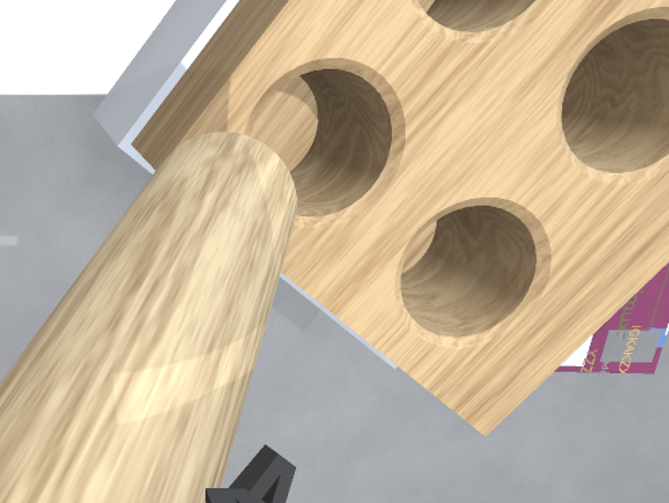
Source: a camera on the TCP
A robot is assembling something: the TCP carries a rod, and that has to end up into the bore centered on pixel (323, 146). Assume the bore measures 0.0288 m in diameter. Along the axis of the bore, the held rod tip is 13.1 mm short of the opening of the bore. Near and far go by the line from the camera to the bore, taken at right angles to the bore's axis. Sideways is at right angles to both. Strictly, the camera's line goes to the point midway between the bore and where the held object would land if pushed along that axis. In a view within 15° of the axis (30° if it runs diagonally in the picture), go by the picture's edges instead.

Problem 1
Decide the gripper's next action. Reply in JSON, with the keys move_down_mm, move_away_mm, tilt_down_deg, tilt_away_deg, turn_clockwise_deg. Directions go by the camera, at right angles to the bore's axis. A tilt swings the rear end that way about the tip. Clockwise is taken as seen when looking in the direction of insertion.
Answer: {"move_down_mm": -18.8, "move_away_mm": 15.6, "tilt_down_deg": -18, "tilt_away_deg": 13, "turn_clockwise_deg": 0}
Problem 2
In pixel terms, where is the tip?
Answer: (220, 206)
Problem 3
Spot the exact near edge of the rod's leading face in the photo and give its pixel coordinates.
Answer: (158, 167)
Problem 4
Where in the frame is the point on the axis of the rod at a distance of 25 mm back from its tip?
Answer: (196, 256)
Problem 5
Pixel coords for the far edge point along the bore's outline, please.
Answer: (381, 179)
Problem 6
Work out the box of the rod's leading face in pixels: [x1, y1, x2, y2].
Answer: [148, 132, 296, 275]
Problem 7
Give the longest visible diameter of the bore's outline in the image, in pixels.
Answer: 156
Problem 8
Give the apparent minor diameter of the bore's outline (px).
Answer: 136
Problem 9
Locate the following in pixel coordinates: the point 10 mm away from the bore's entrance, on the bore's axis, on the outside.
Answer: (338, 151)
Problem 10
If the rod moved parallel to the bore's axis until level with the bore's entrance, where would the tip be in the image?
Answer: (208, 196)
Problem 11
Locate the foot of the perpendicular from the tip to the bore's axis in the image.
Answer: (344, 153)
